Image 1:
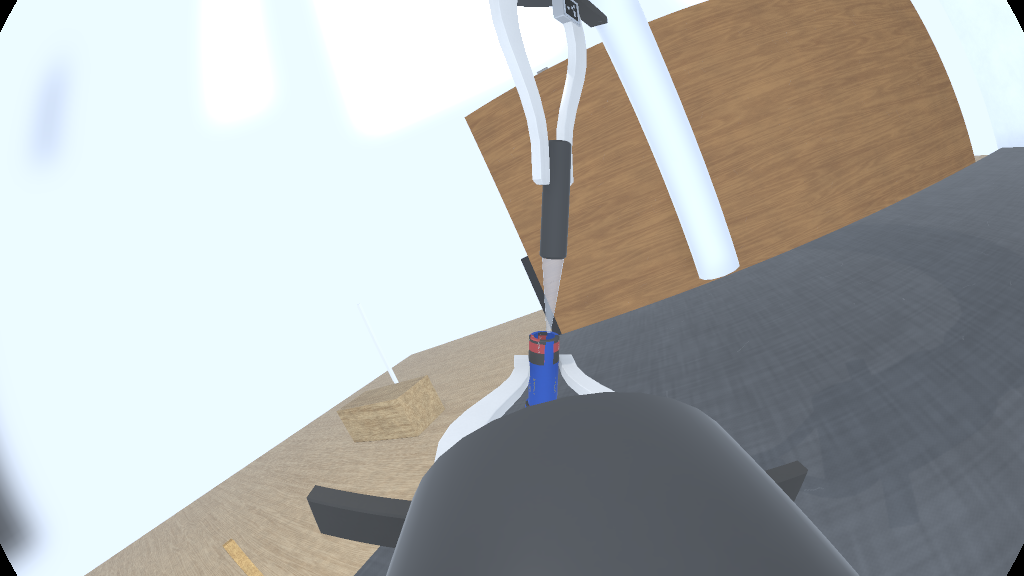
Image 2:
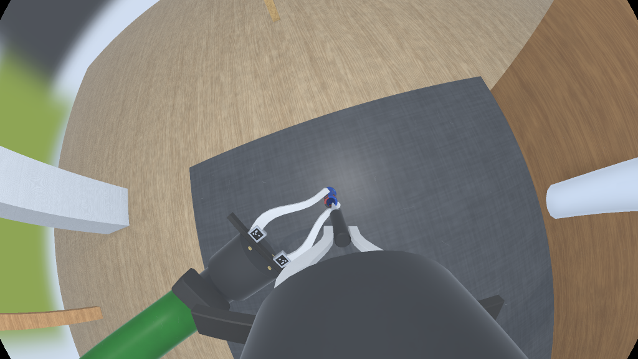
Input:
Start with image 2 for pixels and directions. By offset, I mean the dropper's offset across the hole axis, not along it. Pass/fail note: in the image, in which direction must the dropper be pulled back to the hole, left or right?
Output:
Left

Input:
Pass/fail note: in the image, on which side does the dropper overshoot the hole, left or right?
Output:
Right

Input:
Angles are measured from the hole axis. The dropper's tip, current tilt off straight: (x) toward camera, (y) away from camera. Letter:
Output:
x

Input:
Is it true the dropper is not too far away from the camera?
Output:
No
